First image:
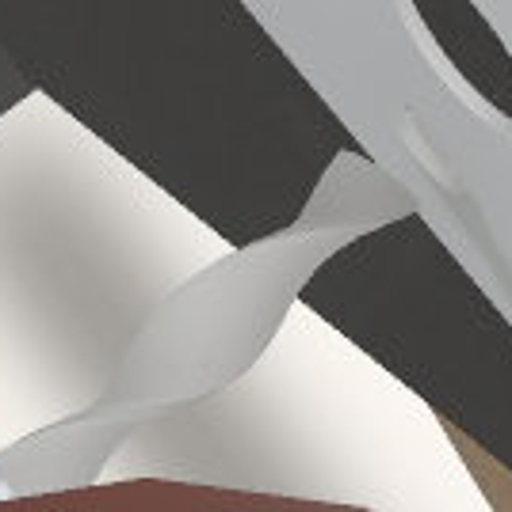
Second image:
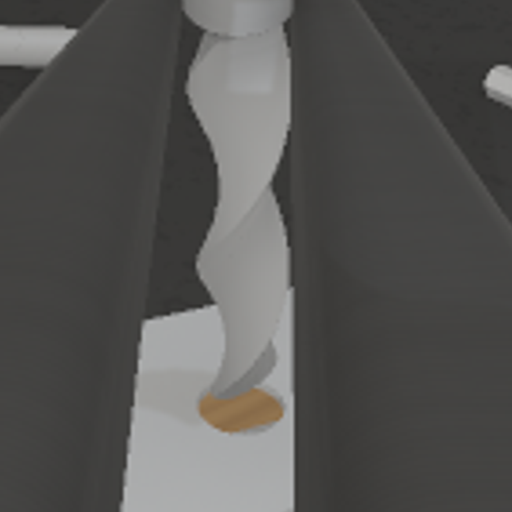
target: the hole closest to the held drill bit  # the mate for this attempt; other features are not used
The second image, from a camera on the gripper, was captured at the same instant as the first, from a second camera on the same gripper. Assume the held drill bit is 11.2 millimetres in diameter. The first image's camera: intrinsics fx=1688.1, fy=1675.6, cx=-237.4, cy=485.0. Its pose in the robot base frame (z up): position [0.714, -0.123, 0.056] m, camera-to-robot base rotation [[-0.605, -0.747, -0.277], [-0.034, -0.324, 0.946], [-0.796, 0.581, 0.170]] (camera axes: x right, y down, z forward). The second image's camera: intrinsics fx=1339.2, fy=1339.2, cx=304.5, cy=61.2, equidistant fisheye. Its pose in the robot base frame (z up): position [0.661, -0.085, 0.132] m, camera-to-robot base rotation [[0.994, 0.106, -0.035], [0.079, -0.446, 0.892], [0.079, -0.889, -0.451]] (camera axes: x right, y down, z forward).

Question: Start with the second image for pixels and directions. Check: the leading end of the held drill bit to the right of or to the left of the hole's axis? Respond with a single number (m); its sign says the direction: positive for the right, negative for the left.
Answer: 0.0002

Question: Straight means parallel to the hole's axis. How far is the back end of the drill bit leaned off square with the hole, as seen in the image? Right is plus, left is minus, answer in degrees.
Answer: -3°

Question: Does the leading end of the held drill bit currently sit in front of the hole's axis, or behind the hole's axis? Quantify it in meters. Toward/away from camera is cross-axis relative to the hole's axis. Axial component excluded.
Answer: in front, 0.0001 m

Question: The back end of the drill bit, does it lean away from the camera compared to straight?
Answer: No
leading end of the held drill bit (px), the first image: (379, 180)
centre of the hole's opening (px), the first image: (427, 147)
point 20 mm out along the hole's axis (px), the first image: (262, 264)
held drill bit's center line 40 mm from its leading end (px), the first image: (93, 436)
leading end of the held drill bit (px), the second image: (244, 373)
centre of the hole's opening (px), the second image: (241, 405)
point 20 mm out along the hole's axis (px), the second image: (249, 286)
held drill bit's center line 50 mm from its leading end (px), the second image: (239, 84)
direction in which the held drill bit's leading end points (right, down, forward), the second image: [-0.02, 0.77, 0.64]
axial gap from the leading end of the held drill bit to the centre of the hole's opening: 0.0057 m
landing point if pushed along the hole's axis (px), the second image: (242, 405)
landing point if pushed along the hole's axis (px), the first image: (426, 146)

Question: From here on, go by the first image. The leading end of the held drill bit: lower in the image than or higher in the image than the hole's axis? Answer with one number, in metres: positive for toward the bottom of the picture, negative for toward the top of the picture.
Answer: -0.0002
